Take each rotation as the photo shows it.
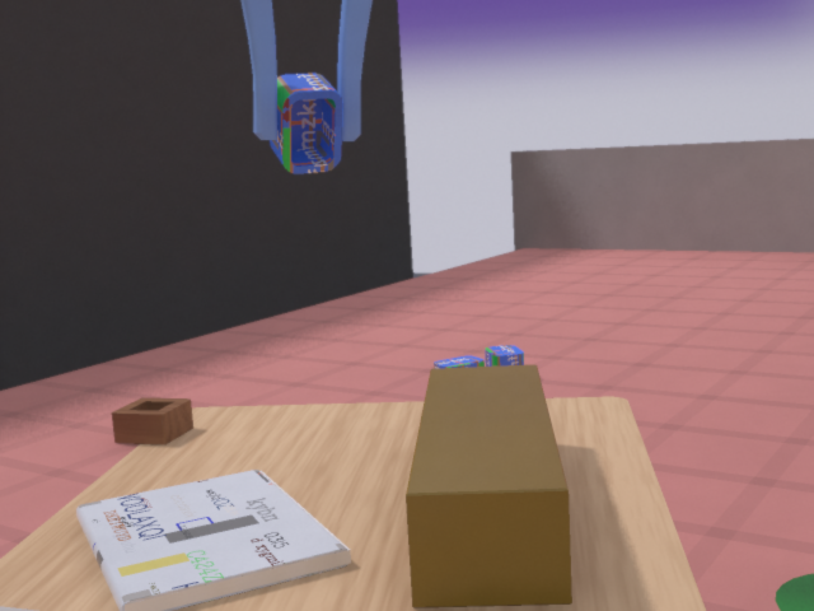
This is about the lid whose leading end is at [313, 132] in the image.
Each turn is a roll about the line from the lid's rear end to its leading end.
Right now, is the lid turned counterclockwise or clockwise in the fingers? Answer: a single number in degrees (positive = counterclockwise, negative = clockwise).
4.8
